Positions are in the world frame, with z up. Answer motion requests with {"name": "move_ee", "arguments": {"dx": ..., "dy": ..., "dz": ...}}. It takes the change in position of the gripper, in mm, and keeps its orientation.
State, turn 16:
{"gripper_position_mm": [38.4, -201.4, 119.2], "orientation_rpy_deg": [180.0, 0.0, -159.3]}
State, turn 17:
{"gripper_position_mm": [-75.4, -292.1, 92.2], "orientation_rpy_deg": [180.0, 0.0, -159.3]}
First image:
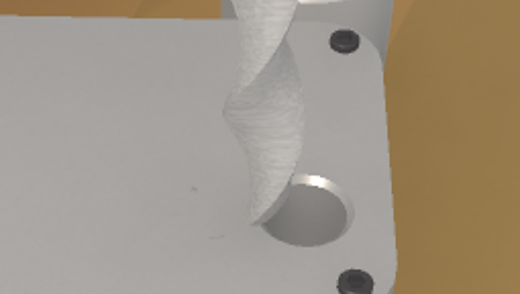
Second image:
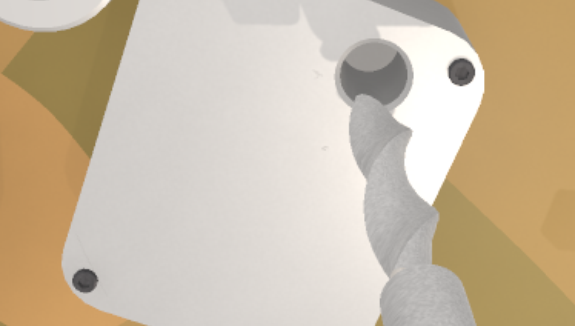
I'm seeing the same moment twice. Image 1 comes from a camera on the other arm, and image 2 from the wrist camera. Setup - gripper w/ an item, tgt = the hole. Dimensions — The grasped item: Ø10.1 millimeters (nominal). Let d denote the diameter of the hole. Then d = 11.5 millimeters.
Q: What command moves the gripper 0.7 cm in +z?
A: {"name": "move_ee", "arguments": {"dx": 0.0, "dy": 0.0, "dz": 7.0}}
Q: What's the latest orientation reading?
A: [180.0, 0.0, -159.3]
